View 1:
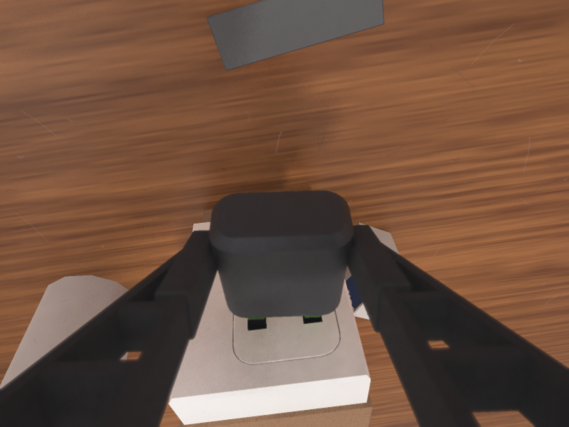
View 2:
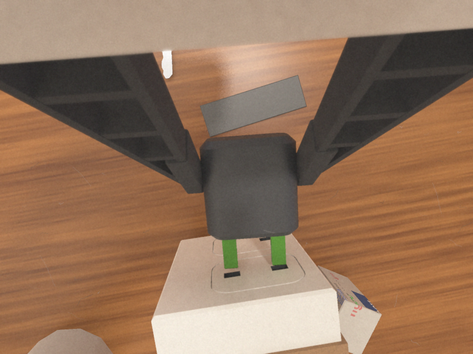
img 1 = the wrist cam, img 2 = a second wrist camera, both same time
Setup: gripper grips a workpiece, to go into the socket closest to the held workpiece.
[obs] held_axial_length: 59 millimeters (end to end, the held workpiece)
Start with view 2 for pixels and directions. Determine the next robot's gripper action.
Tilt the workpiece's tail end 4 degrees left and 5 degrees away from the camera, pivoting on its tip. Twist it 3 degrees counterclockwise, as seen from its tail end. Move the workpiece 0.1 cm toward the camera. Then guide it straight in.
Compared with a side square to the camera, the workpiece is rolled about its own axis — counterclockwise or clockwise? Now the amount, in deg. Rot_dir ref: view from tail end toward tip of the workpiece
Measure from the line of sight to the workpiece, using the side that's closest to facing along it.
counterclockwise, 2 degrees
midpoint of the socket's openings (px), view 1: [284, 320]
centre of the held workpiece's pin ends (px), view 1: [284, 314]
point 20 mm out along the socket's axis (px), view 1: [280, 290]
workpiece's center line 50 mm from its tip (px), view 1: [281, 234]
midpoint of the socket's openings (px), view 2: [255, 270]
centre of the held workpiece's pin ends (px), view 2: [255, 265]
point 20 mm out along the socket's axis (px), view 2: [250, 229]
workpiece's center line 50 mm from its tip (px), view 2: [248, 158]
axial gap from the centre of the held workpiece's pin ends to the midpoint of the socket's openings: 0.2 cm
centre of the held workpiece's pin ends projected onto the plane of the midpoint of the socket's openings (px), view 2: [255, 269]
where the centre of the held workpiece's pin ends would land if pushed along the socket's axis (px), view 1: [284, 317]
